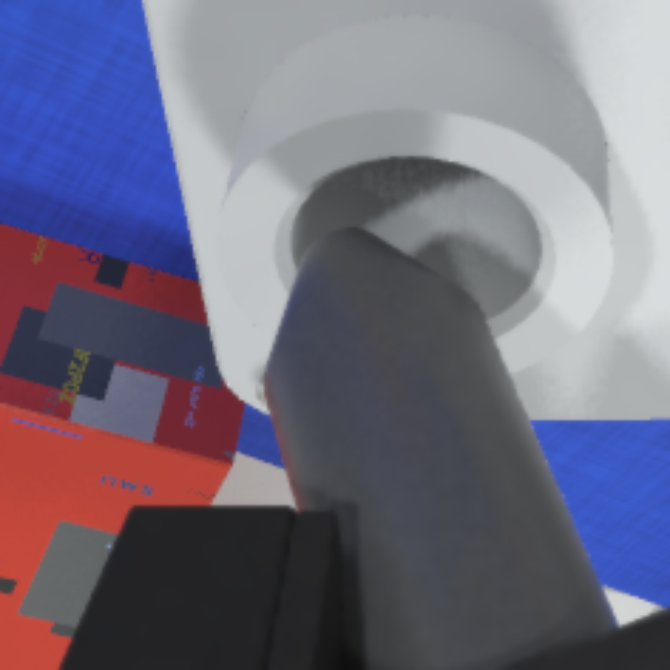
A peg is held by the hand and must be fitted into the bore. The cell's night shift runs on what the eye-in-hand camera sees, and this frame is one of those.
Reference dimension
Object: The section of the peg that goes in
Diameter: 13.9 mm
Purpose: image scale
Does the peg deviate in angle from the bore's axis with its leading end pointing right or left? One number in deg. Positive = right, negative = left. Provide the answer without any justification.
-22
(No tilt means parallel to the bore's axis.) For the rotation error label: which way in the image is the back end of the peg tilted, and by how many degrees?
Right, 22°
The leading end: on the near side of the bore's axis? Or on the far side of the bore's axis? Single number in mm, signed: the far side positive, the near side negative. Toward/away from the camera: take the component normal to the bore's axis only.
-4
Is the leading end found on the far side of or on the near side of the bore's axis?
near side
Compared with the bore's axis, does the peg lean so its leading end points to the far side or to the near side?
near side
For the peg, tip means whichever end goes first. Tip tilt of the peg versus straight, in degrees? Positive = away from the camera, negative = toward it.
-2°
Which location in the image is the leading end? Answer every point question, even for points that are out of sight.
(340, 255)
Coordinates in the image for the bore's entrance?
(415, 260)
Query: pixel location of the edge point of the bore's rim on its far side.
(403, 343)
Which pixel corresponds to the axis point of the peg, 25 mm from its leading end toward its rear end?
(466, 606)
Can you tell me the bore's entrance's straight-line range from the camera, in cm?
10.0 cm
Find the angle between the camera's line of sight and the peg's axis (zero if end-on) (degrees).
51°
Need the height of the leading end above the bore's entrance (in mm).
4 mm
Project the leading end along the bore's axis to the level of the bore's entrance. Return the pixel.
(346, 214)
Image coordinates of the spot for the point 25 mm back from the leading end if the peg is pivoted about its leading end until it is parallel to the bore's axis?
(285, 617)
